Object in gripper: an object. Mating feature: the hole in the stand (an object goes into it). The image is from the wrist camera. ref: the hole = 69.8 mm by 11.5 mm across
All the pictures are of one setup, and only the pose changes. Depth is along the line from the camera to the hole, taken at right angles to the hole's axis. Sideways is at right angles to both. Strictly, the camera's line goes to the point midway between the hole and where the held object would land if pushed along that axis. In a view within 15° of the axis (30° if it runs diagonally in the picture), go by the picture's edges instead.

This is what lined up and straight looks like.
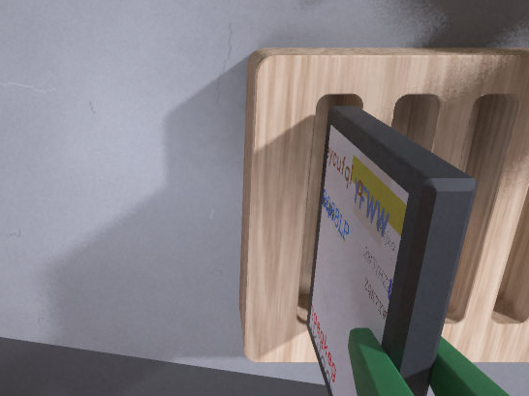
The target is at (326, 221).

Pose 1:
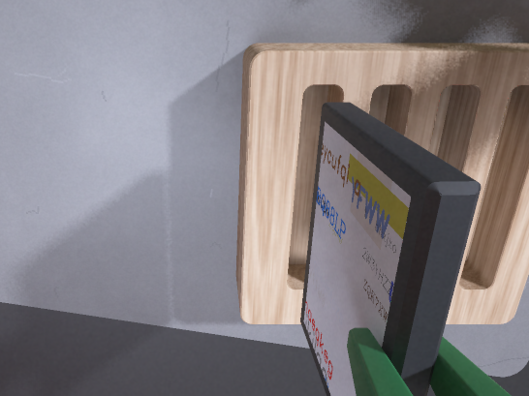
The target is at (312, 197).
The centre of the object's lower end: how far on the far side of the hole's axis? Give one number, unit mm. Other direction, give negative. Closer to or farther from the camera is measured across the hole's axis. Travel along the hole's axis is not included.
-2.6
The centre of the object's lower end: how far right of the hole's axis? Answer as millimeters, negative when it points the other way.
-0.8
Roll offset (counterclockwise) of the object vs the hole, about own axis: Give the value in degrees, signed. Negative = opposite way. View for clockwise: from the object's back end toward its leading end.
0
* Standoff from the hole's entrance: 20.9 mm

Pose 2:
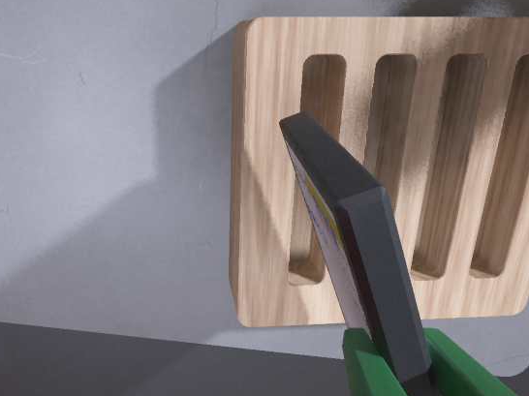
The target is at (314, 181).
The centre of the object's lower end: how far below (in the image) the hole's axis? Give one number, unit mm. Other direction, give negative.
9.0
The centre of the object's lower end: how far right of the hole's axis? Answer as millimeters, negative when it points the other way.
0.8
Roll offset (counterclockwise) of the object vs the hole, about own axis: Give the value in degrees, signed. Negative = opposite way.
21
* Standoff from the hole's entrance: 11.8 mm

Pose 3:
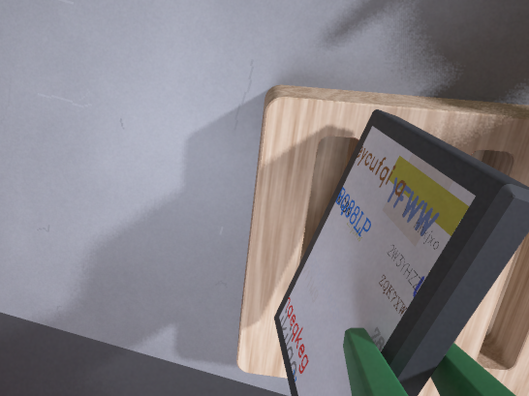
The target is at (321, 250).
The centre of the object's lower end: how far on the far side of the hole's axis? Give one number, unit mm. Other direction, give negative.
-11.3
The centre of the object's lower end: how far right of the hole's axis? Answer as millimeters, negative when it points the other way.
4.3
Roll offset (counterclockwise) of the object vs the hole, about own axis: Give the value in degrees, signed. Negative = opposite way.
-15
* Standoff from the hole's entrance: 8.3 mm

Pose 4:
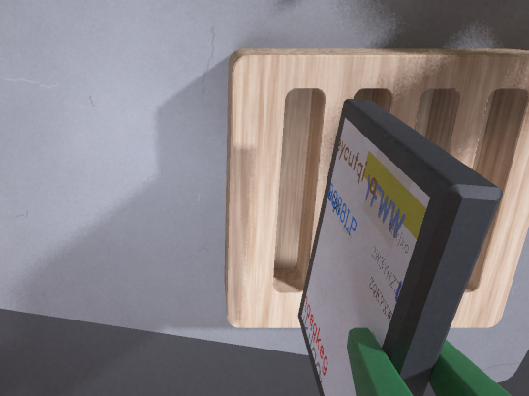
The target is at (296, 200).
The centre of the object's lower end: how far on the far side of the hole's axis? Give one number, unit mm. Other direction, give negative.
-0.5
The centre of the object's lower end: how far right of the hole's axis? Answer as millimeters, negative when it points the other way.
6.0
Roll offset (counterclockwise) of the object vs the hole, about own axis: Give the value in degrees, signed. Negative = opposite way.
-5
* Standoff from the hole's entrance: 21.9 mm

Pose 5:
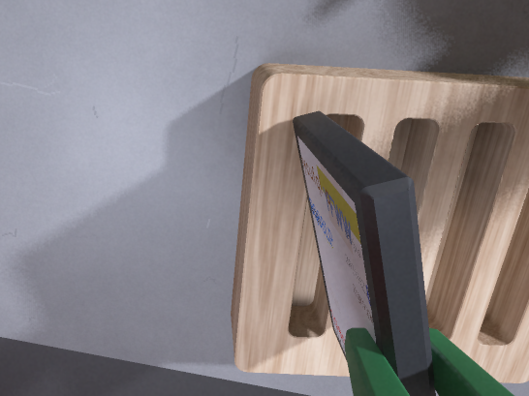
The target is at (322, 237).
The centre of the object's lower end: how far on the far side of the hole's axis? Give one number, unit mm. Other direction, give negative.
-3.3
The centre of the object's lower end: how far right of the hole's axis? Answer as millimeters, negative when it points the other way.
2.2
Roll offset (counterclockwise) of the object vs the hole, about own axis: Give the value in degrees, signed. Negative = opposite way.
18
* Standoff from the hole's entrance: 2.7 mm

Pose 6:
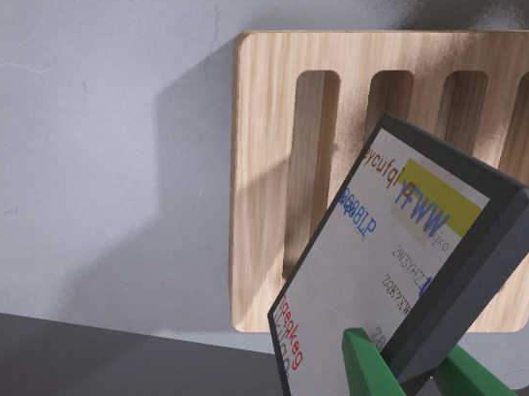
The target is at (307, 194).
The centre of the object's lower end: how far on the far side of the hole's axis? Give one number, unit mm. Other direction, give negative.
6.2
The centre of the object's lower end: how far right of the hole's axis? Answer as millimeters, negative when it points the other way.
1.0
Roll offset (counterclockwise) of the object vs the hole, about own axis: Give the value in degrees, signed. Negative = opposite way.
-23
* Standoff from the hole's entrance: 11.6 mm

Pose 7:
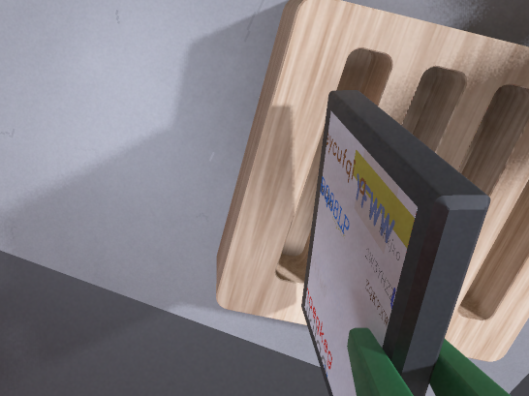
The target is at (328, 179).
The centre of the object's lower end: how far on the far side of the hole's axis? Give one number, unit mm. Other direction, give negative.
4.3
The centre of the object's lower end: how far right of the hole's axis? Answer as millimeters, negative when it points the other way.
-4.6
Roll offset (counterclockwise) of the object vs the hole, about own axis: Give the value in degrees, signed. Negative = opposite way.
13
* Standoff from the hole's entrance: 8.0 mm
